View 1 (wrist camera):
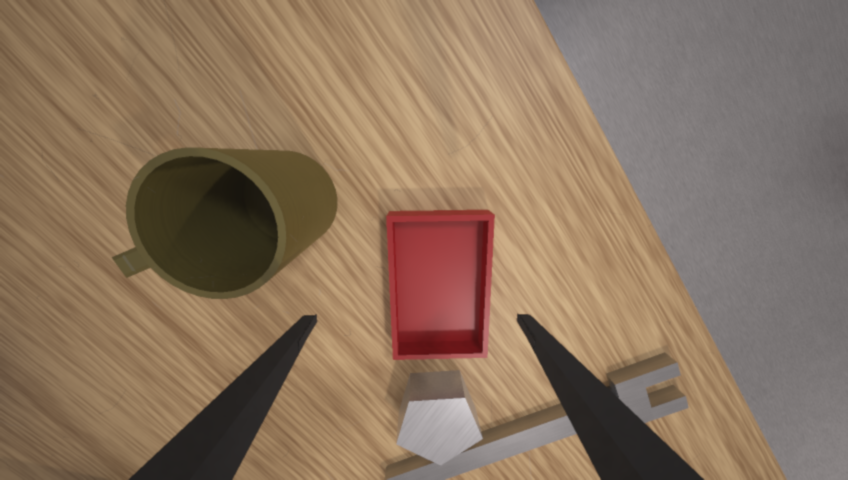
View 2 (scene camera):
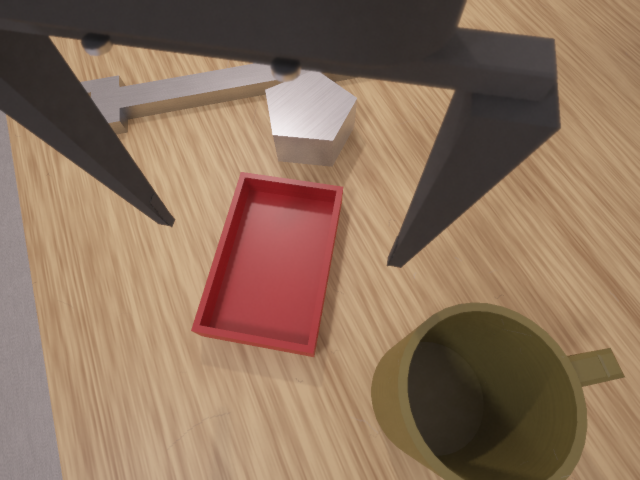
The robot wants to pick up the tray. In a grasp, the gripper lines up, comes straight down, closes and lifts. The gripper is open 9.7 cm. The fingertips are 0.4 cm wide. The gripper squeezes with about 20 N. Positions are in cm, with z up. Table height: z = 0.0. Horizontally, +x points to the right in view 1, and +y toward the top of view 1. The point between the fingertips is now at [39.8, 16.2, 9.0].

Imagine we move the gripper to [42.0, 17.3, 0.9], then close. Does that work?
Yes.

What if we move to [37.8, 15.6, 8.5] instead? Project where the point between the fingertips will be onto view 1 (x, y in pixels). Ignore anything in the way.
[379, 322]

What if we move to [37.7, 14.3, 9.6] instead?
[375, 360]

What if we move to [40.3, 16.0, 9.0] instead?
[427, 321]

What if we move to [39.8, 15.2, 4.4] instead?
[417, 294]
